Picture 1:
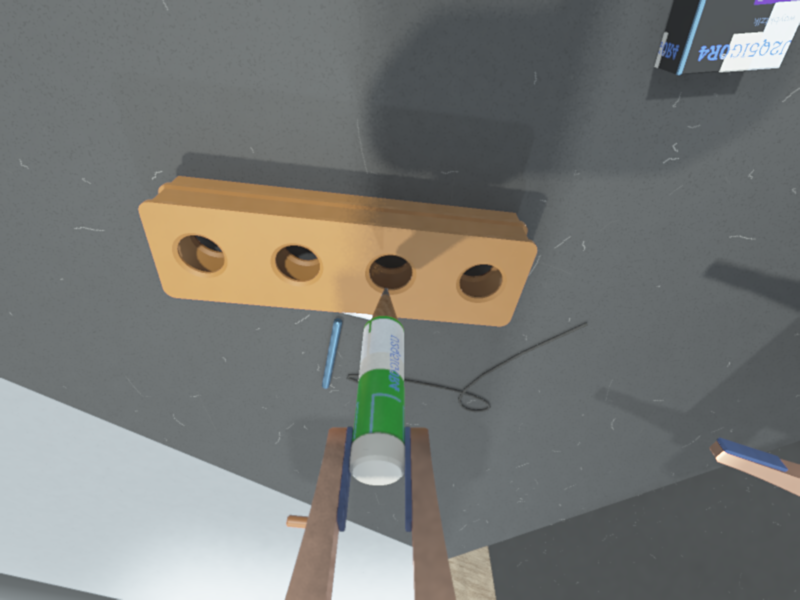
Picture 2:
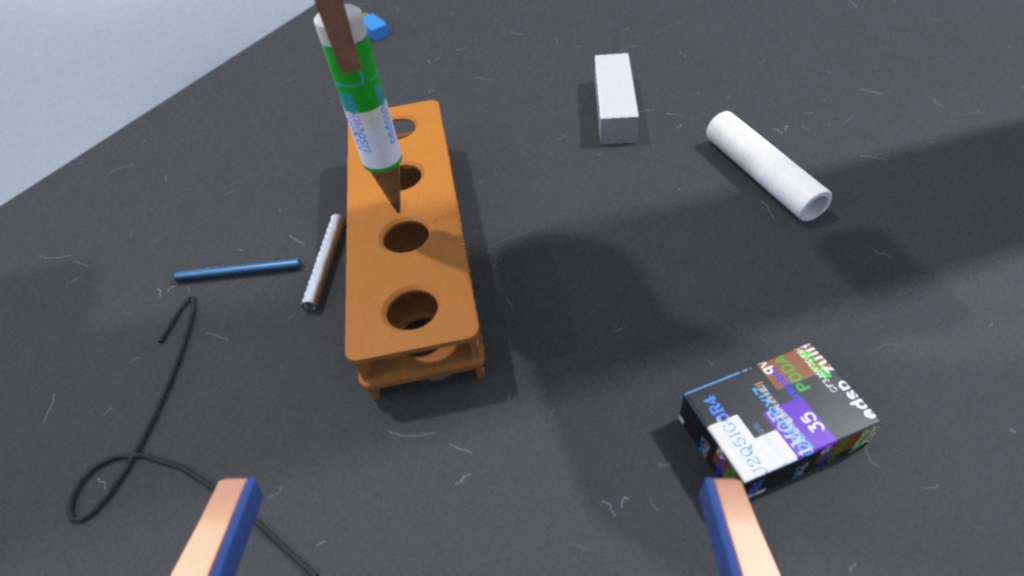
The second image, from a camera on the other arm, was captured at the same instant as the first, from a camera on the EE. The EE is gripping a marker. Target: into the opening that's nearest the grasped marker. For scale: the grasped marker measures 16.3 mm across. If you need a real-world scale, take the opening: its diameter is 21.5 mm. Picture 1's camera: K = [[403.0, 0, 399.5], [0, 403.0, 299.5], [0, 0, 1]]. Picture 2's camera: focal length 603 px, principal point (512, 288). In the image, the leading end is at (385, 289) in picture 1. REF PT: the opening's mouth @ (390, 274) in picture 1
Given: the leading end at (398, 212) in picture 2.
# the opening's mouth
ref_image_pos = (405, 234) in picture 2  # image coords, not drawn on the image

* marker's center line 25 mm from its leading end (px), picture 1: (384, 325)
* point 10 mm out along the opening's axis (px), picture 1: (390, 287)
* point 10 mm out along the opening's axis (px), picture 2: (400, 217)
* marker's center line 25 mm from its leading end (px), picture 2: (384, 166)
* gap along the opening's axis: 12 mm
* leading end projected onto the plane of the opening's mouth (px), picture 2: (404, 231)
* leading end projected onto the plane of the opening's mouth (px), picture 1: (386, 274)
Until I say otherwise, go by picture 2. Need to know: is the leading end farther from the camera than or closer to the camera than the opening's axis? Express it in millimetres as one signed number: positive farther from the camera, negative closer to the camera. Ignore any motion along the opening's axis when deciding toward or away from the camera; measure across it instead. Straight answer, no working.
2
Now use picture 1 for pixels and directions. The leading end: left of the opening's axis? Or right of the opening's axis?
left
